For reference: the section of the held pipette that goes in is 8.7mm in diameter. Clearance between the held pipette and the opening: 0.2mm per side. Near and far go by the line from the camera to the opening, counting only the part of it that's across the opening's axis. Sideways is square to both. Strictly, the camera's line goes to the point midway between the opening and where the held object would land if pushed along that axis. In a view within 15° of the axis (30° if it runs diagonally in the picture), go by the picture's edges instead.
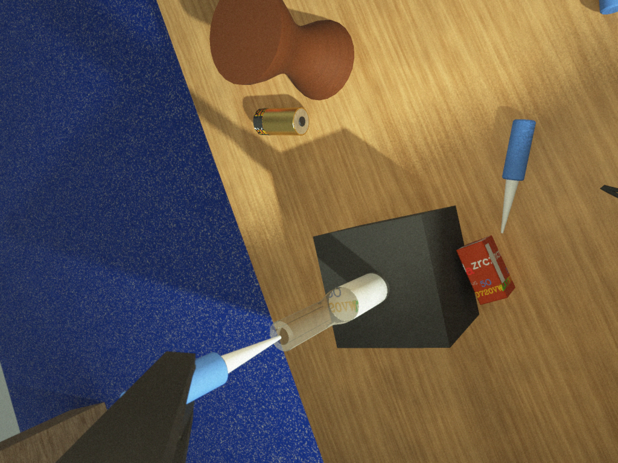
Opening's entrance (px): (281, 336)
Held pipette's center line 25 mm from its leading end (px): (243, 355)
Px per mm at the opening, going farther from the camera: 1.4
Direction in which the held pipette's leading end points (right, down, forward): [0.62, -0.14, 0.77]
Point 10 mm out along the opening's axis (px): (268, 342)
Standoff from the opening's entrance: 1 mm
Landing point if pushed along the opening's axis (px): (281, 336)
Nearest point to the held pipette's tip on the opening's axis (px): (280, 337)

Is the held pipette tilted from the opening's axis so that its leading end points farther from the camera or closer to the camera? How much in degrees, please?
3 degrees closer

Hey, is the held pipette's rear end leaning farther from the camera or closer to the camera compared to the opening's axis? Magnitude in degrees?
3 degrees farther
